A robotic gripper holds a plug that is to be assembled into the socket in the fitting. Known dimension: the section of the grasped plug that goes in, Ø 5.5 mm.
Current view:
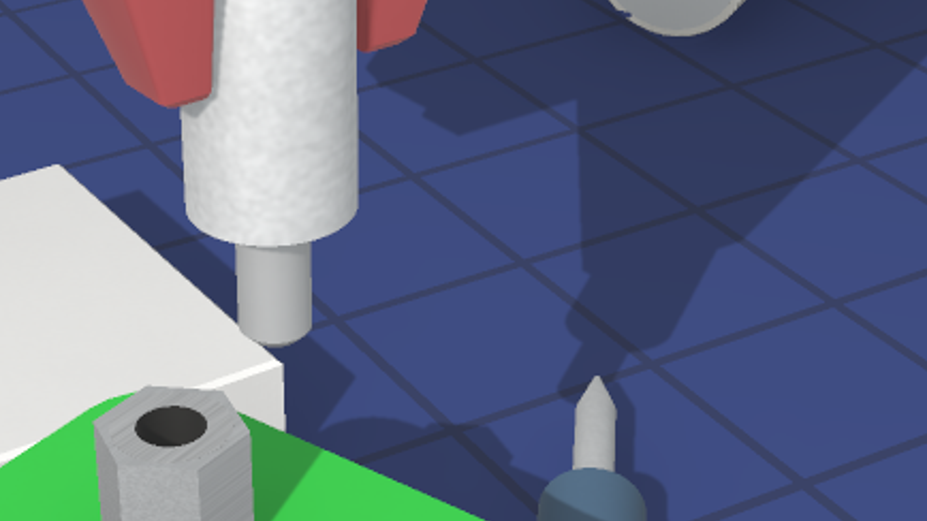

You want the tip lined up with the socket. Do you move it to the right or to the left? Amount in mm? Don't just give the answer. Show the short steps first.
Tip at (275, 333), socket at (171, 426)
Gap along the axis ≈ 10.3 mm
Pushed straight in, it lands at (279, 447)
Its miss has a component of 107.2 px to the right
Scale that way ≈ 12.87 px/mm
Offset = 107.2 / 12.87 = 8.3 mm
So: 8.3 mm left

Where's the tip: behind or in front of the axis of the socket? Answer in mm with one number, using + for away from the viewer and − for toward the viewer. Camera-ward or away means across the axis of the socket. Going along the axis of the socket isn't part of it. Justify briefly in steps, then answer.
Tip at (275, 333), socket at (171, 426)
Gap along the axis ≈ 10.3 mm
Pushed straight in, it lands at (279, 447)
Its miss has a component of 25.8 px toward the viewer
Scale that way ≈ 7.4 px/mm
Offset = 25.8 / 7.4 = 3.5 mm
So: -3.5
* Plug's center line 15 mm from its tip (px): (270, 154)
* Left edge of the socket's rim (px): (134, 428)
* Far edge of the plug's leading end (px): (274, 320)
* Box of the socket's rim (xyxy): [135, 406, 207, 447]
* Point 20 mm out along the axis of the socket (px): (157, 203)
